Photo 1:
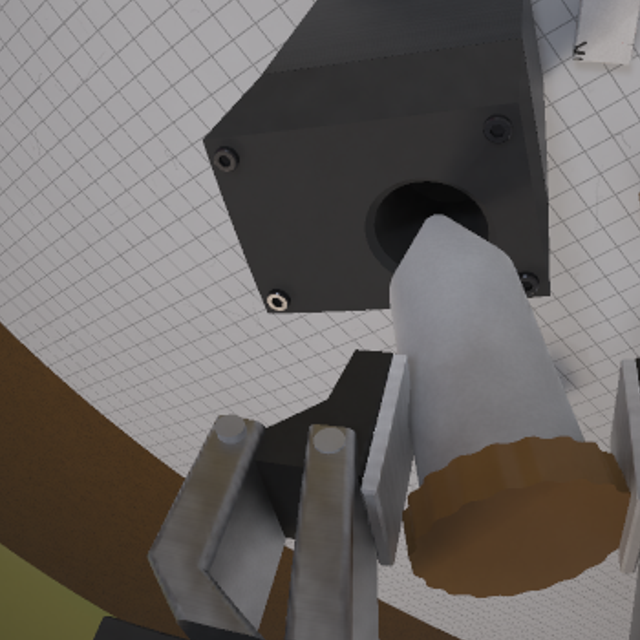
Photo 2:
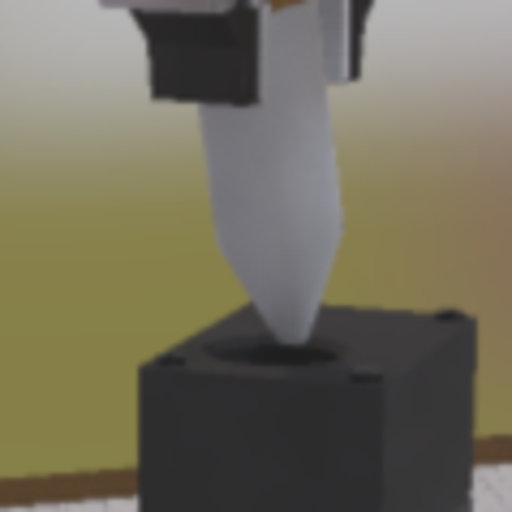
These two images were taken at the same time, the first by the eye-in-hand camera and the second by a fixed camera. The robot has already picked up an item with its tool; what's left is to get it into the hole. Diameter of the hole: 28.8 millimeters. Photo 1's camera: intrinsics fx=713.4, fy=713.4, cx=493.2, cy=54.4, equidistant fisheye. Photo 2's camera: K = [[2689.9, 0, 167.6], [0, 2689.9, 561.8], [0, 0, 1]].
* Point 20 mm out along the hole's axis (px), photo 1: (418, 285)
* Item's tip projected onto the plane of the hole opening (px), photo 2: (292, 354)
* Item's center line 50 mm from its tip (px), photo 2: (265, 122)
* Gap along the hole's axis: 3.7 mm
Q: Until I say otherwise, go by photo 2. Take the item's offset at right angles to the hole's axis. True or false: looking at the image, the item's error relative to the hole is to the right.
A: True
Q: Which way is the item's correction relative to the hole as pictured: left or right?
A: Left
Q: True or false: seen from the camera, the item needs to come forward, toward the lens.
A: False
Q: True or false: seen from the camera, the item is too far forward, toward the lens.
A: True
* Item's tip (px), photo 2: (293, 337)
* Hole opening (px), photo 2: (276, 349)
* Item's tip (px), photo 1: (437, 226)
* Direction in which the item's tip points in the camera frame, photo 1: [-0.21, -0.35, 0.92]
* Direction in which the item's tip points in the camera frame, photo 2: [0.14, 0.86, 0.49]
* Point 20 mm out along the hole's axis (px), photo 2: (277, 260)
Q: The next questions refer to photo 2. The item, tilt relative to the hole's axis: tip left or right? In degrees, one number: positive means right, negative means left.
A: 7
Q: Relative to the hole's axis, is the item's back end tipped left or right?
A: Left
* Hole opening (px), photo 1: (429, 235)
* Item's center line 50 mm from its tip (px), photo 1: (477, 376)
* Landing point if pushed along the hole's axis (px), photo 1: (439, 217)
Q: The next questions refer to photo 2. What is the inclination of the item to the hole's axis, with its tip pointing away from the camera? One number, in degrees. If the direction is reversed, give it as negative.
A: 13
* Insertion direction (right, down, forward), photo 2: [0.00, 0.96, 0.29]
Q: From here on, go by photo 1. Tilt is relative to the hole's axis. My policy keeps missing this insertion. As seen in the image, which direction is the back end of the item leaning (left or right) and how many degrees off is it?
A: Right, 15 degrees
